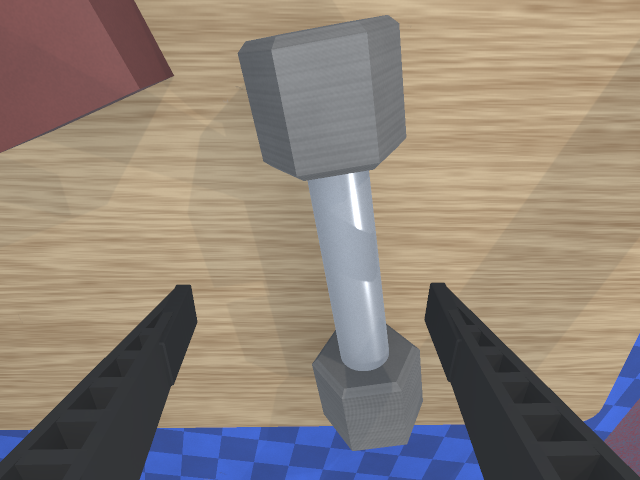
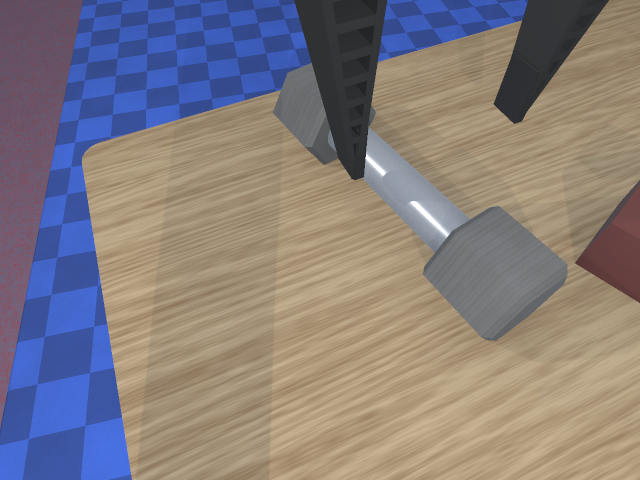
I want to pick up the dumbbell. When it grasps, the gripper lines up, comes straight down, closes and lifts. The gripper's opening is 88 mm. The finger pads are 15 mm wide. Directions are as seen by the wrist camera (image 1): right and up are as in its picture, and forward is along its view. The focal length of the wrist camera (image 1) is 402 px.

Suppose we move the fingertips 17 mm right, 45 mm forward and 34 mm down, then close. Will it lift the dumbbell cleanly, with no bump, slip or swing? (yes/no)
no

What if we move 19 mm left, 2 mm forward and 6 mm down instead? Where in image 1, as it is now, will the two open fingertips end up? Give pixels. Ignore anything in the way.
(146, 318) and (375, 315)

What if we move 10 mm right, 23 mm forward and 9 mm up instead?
(233, 274) and (434, 273)

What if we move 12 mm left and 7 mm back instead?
(155, 306) and (399, 304)

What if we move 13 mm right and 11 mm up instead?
(227, 273) and (459, 272)

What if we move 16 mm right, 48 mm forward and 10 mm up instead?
(256, 269) and (433, 268)

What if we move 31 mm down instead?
(194, 385) and (426, 382)

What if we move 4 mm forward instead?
(198, 301) and (423, 299)

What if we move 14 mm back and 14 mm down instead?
(181, 352) and (437, 349)
